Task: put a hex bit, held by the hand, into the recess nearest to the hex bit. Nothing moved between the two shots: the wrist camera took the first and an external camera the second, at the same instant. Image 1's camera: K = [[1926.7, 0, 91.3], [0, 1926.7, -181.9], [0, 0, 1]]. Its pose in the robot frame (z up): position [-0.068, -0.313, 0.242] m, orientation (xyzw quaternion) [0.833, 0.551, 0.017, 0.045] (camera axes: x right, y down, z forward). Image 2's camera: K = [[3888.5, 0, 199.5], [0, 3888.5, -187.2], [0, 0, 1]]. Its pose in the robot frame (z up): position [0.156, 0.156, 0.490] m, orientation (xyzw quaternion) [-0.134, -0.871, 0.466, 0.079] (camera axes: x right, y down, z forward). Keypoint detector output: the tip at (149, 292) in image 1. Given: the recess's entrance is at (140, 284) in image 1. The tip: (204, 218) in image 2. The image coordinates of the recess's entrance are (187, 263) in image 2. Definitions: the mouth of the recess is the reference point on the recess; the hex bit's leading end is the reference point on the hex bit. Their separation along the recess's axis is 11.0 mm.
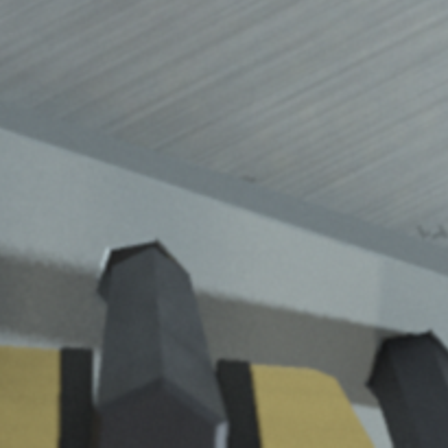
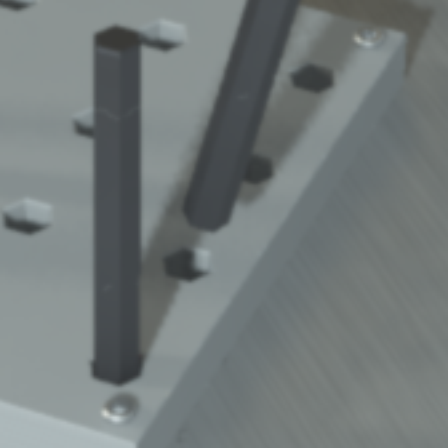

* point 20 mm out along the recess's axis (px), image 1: (141, 357)
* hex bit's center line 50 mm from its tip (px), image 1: (153, 373)
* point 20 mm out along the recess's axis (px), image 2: (188, 173)
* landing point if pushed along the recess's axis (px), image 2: (203, 267)
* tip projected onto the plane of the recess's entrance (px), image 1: (148, 255)

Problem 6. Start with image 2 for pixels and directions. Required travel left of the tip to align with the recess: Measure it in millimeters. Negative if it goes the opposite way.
2.9

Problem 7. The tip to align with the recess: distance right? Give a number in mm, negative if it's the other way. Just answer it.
-2.9

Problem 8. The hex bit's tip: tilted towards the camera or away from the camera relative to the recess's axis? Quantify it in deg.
away, 0.9 deg

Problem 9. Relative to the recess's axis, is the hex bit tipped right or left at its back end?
right

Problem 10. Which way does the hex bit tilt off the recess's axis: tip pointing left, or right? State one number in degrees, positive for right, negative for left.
-12.8

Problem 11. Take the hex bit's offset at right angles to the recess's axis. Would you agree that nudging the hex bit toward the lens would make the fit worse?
Yes

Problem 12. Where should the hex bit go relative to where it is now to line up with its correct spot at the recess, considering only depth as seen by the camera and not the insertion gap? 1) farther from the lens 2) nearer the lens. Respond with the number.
1

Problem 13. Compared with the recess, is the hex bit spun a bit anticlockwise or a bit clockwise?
anticlockwise

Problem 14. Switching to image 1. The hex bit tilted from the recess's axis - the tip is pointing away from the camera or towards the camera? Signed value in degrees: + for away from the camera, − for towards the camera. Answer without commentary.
12.8

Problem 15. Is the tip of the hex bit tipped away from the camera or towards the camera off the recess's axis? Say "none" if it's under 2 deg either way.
away
